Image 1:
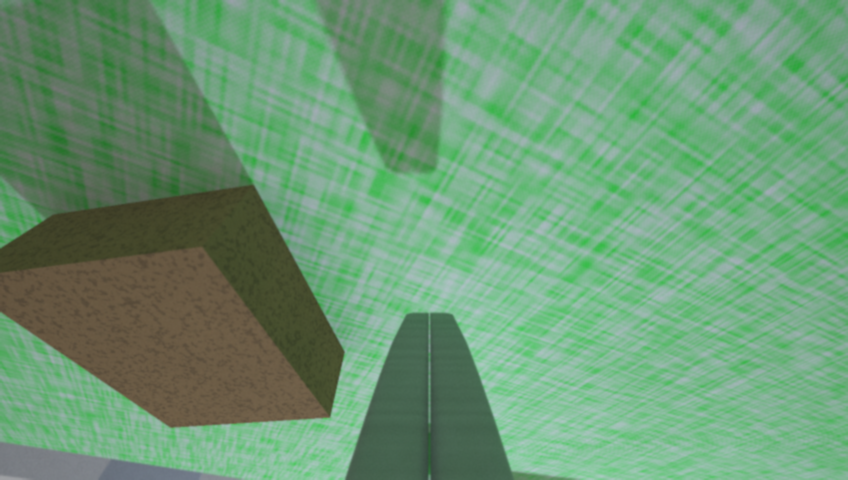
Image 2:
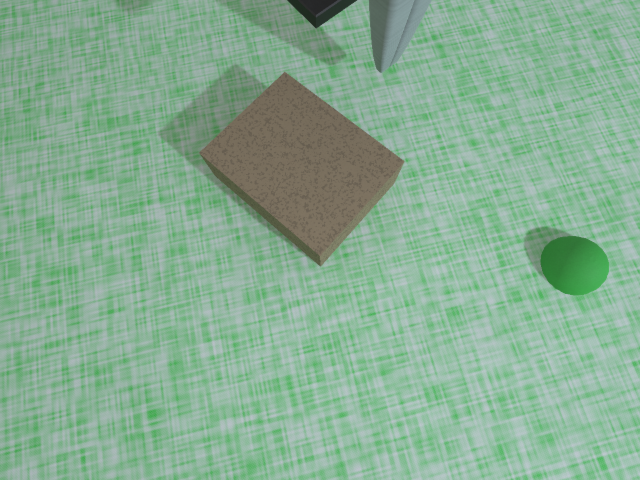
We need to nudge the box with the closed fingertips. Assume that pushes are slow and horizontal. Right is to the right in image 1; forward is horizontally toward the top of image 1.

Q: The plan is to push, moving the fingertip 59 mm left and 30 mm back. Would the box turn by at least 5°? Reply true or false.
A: true
